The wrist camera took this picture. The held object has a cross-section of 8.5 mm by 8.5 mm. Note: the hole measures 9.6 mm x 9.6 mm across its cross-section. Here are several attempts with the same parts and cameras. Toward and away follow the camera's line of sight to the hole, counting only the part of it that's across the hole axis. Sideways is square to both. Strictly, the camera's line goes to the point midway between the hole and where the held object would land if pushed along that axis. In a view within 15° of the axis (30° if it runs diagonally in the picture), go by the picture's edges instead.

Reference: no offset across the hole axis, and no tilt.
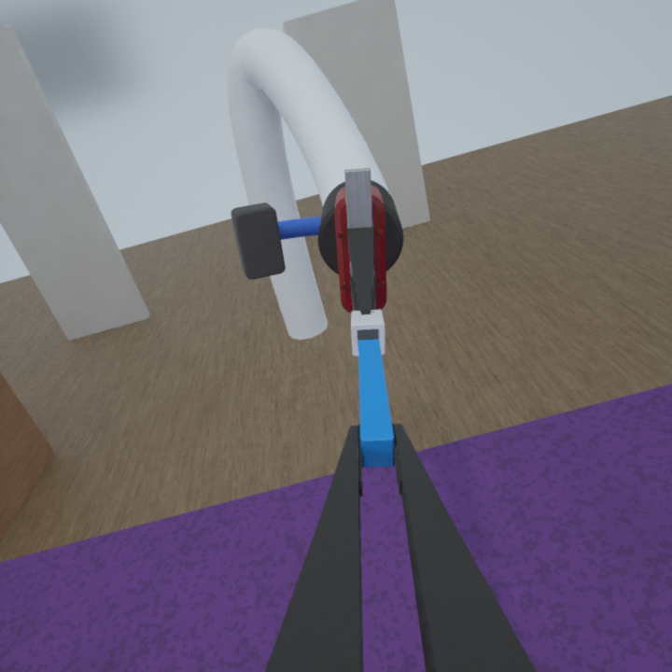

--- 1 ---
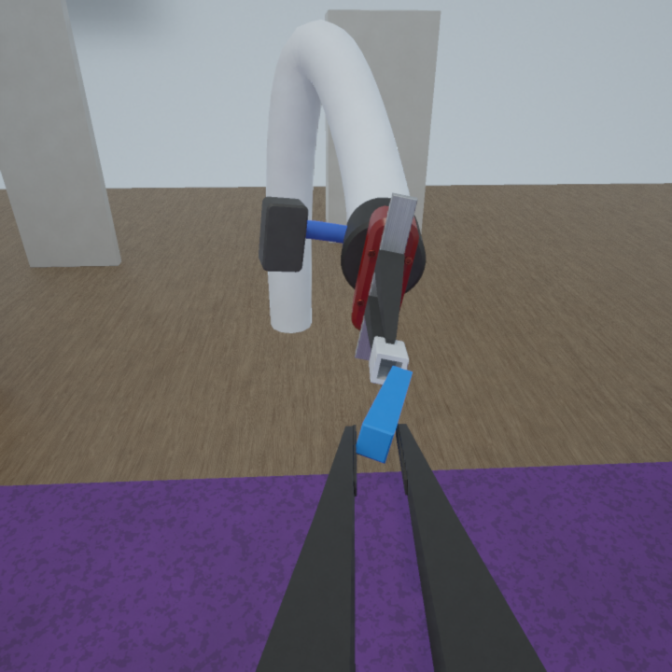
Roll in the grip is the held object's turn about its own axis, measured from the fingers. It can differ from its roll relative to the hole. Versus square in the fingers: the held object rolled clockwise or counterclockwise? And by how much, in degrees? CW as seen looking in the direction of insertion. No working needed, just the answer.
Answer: Clockwise, 19 degrees

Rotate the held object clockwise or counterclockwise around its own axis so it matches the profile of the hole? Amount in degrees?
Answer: Counterclockwise, 4 degrees

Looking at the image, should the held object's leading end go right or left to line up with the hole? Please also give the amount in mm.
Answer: Left, 3.6 mm

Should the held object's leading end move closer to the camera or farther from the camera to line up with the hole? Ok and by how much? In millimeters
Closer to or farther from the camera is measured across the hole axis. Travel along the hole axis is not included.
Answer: Farther, 0.9 mm
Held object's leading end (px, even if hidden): (399, 378)
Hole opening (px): (389, 370)

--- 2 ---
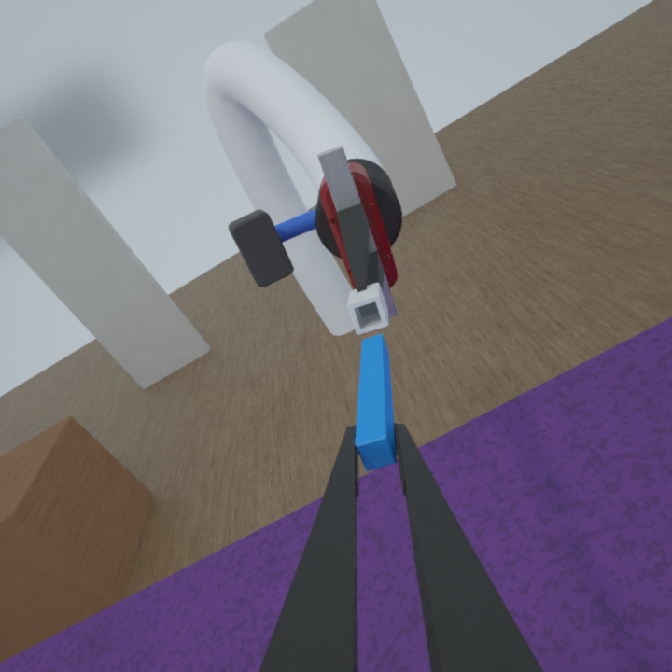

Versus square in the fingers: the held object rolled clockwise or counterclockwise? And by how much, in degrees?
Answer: Counterclockwise, 17 degrees

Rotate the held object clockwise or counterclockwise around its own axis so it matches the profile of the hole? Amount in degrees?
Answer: Clockwise, 2 degrees

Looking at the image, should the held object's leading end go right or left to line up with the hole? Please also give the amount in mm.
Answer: Left, 3.3 mm

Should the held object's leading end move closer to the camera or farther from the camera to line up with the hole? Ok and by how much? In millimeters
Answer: Closer, 9.9 mm
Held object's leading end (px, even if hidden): (375, 345)
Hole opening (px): (368, 315)

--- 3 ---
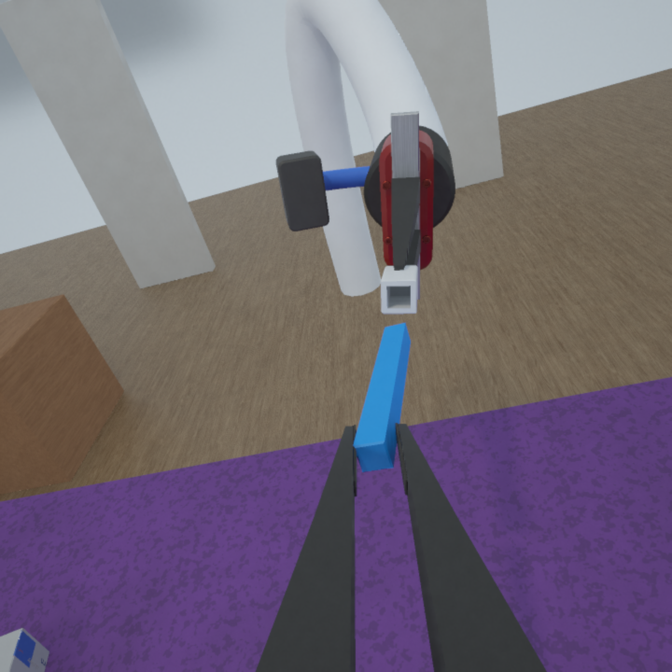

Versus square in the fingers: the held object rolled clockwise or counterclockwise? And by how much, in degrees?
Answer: Counterclockwise, 14 degrees

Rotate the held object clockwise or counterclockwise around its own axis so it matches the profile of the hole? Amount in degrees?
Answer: Clockwise, 14 degrees

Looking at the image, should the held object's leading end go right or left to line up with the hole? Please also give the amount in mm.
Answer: Left, 2.0 mm

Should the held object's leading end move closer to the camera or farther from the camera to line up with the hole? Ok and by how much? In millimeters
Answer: Closer, 12.8 mm
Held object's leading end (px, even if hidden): (397, 334)
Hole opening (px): (398, 297)

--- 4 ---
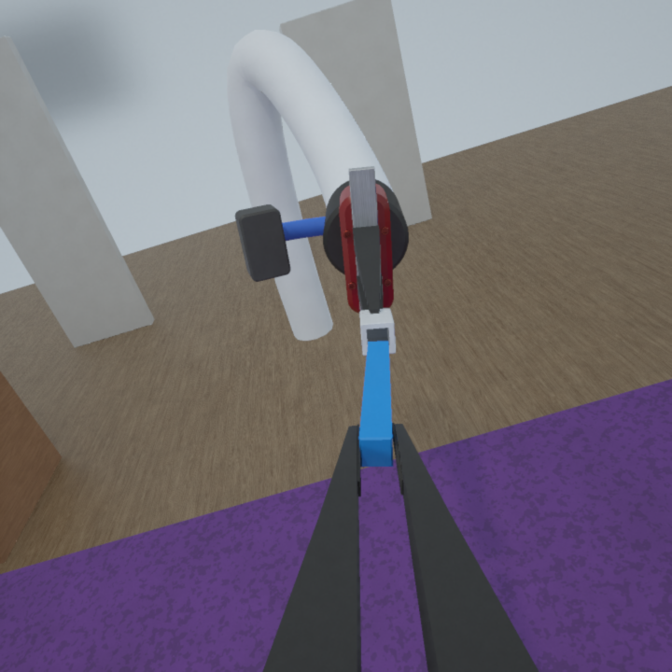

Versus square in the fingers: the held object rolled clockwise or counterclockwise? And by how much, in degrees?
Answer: 0 degrees

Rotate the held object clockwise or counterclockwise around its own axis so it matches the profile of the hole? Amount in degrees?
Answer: Counterclockwise, 2 degrees

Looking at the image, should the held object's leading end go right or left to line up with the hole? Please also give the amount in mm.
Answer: Right, 0.5 mm

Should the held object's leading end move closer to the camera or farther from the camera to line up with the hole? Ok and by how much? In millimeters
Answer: Closer, 1.4 mm
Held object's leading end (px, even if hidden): (378, 350)
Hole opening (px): (378, 339)

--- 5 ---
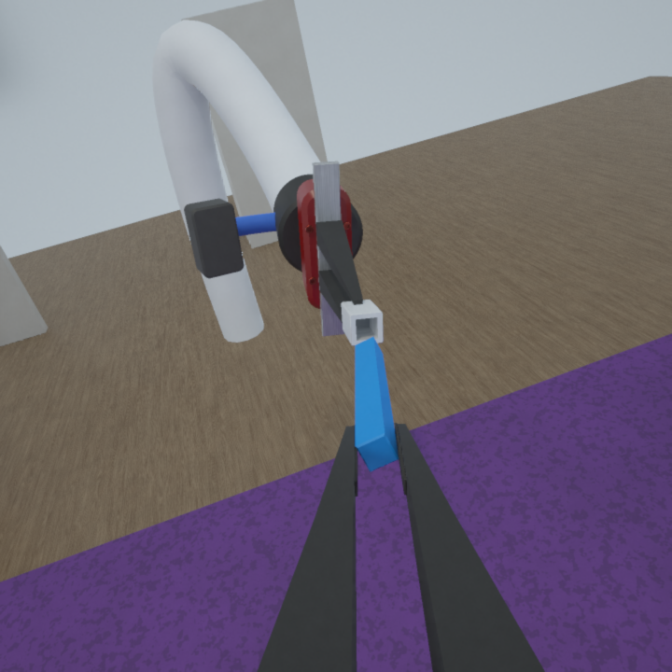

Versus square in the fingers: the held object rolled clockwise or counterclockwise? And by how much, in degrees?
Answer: Counterclockwise, 24 degrees

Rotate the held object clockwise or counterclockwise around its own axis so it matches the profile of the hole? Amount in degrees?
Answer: Clockwise, 24 degrees

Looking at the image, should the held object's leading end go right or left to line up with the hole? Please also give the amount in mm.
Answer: Right, 2.1 mm

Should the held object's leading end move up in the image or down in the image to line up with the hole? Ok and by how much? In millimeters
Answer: Up, 4.4 mm
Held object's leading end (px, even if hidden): (368, 349)
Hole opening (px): (366, 329)

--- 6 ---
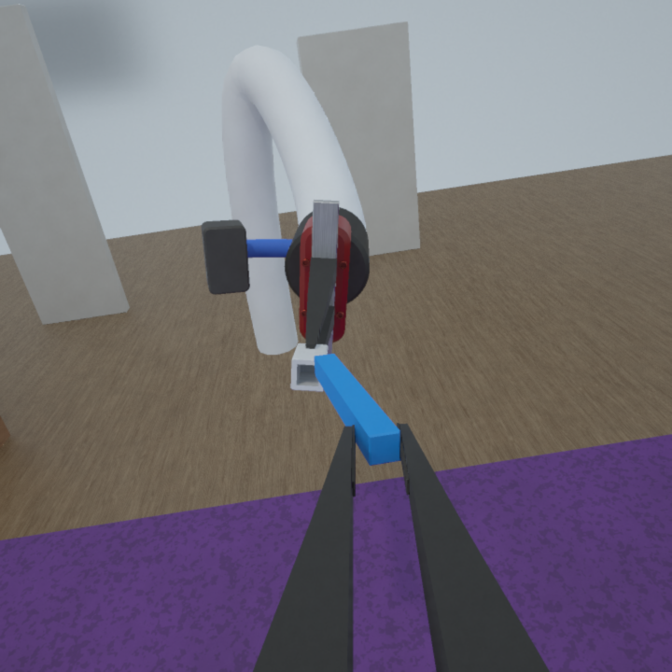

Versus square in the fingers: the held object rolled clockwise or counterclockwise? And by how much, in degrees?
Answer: 0 degrees

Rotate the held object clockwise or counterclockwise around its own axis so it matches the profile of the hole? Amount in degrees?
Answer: Clockwise, 7 degrees

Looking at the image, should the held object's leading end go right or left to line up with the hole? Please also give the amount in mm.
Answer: Left, 5.9 mm

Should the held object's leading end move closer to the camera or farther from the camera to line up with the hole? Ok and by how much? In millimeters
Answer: Farther, 9.4 mm
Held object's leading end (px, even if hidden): (324, 364)
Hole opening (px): (307, 375)

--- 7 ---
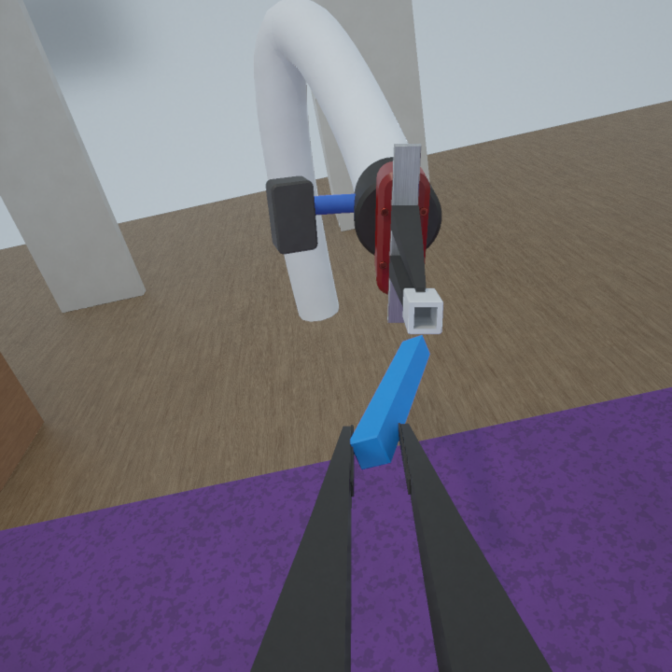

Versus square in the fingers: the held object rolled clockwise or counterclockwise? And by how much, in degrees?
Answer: Counterclockwise, 21 degrees

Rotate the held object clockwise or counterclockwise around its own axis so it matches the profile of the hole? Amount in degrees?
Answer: Clockwise, 24 degrees

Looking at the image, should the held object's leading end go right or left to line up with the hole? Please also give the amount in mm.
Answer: Right, 7.8 mm

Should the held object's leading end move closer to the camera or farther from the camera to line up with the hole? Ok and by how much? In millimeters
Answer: Closer, 6.0 mm
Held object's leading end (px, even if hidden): (416, 347)
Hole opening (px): (425, 318)
